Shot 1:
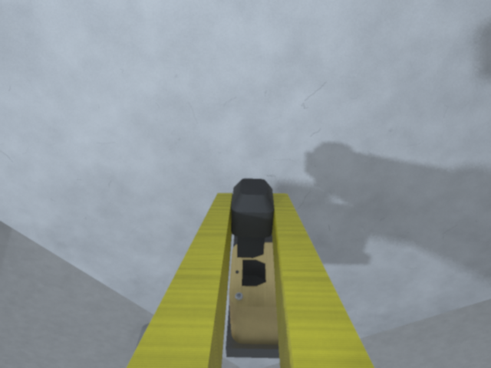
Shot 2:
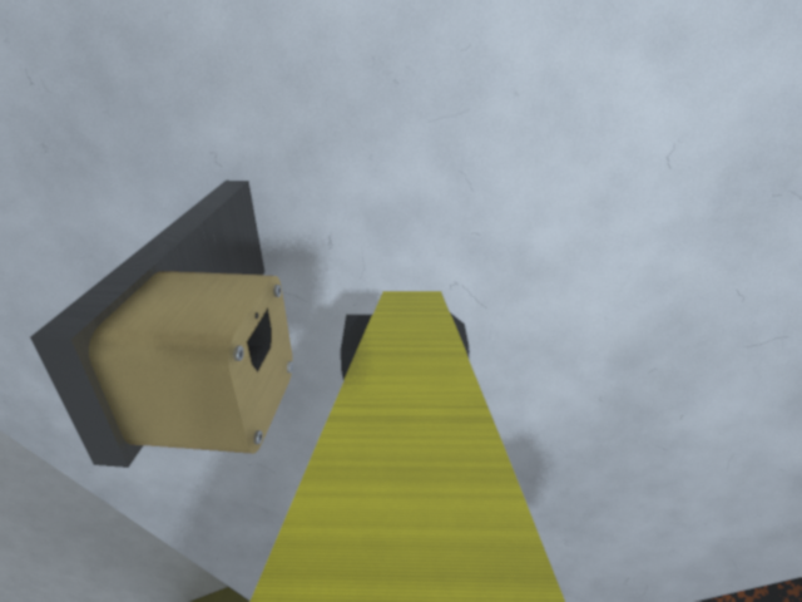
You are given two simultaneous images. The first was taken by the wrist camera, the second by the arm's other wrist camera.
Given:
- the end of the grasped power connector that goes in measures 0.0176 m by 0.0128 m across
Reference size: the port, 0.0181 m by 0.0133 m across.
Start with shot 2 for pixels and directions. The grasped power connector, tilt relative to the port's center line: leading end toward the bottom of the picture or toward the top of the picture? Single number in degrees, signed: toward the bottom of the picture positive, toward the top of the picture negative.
2
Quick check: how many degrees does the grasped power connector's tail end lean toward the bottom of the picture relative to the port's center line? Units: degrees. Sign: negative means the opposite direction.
-2
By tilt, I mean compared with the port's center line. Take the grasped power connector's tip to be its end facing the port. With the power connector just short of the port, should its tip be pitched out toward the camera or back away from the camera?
Back away from the camera
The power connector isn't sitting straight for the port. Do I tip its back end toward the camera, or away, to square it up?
Toward
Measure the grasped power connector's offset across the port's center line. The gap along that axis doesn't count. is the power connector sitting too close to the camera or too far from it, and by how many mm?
too close to the camera, 4 mm
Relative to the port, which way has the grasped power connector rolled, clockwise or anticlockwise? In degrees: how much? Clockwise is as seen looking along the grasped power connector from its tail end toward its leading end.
0°
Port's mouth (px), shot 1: (253, 272)
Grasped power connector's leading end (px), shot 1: (250, 245)
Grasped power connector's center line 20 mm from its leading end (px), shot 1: (252, 213)
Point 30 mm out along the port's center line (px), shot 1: (254, 234)
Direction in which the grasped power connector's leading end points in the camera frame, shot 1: [-0.03, 0.86, 0.50]
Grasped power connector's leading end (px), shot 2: (343, 349)
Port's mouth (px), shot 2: (261, 341)
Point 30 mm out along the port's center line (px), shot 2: (360, 347)
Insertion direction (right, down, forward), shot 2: [-0.99, -0.04, 0.09]
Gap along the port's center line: 26 mm
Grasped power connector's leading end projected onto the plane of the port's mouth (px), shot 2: (255, 344)
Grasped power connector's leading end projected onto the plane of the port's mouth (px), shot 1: (250, 278)
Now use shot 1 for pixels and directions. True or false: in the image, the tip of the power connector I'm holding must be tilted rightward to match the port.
True
